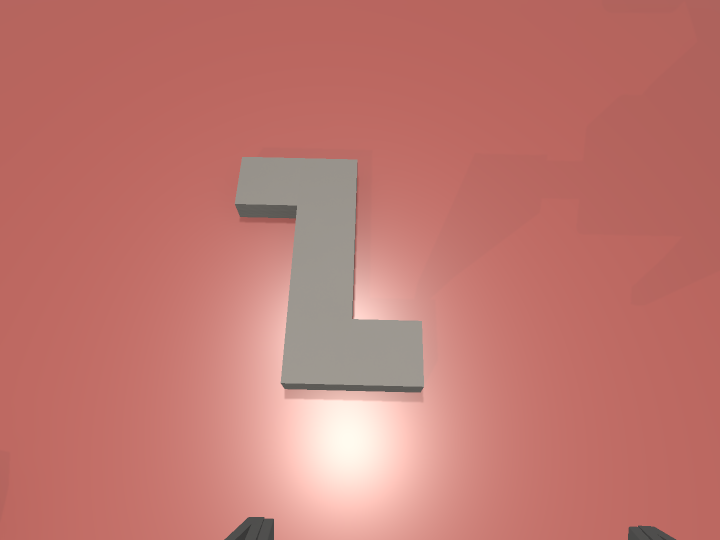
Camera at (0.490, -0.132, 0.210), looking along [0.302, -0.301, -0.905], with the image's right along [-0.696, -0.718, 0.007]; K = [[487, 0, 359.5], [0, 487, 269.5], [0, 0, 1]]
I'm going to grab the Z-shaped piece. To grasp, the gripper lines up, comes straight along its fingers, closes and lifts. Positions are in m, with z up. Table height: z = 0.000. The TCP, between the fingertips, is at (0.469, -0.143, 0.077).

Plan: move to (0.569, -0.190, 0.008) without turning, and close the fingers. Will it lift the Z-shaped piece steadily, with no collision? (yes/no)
yes

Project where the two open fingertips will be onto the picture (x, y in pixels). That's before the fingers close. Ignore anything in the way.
(235, 264) and (419, 268)

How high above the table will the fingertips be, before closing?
0.008 m

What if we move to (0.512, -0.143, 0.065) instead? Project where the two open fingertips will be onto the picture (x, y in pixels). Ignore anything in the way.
(184, 404) and (476, 410)

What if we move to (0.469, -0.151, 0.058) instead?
(304, 504) and (608, 511)

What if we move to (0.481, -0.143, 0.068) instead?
(250, 489) and (570, 496)
